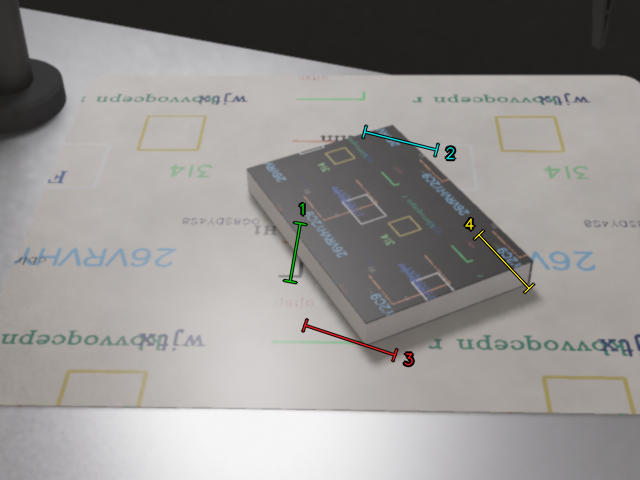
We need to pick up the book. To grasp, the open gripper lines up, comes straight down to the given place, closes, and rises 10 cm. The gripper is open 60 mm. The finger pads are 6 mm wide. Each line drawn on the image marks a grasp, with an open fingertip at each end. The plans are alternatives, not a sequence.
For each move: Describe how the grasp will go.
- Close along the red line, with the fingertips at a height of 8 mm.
The fingers miss it, and close on air.
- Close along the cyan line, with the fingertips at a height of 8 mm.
It slips out as the fingers close.
